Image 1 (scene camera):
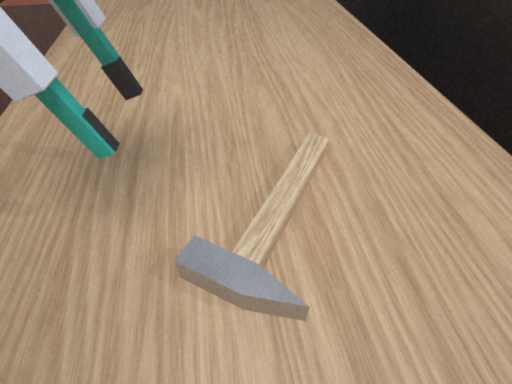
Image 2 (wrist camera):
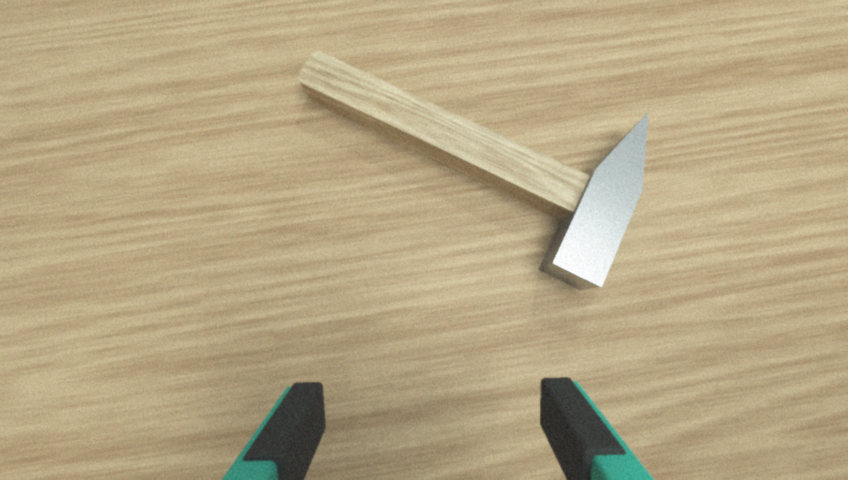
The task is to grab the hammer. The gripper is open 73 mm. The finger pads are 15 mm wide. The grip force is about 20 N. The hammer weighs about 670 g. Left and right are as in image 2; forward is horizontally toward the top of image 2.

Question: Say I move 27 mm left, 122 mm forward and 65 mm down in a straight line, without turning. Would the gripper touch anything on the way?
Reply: No.
